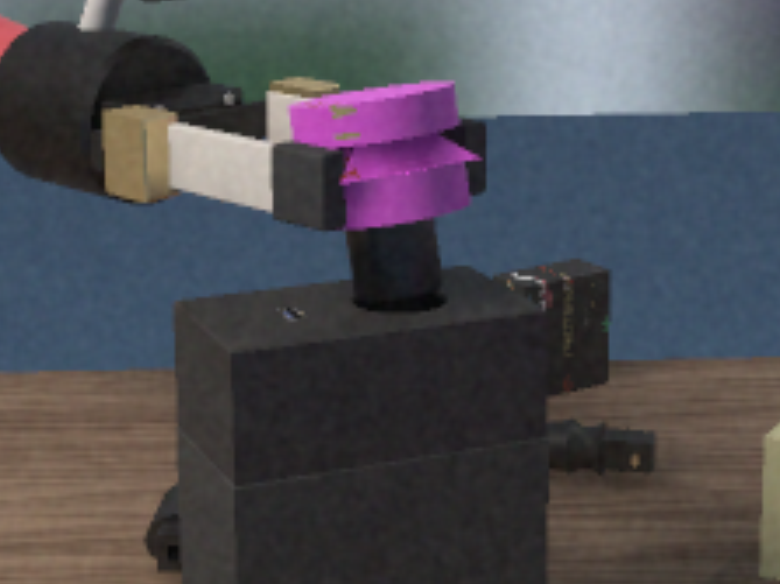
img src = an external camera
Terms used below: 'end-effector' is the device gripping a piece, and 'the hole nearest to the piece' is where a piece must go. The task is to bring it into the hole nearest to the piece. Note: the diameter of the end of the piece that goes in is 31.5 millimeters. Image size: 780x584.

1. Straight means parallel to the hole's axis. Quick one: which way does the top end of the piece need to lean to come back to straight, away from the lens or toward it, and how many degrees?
Toward the lens, 6°

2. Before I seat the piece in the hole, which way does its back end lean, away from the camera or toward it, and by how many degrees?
Away from the camera, by 6 degrees.

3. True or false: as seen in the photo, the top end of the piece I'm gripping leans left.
True
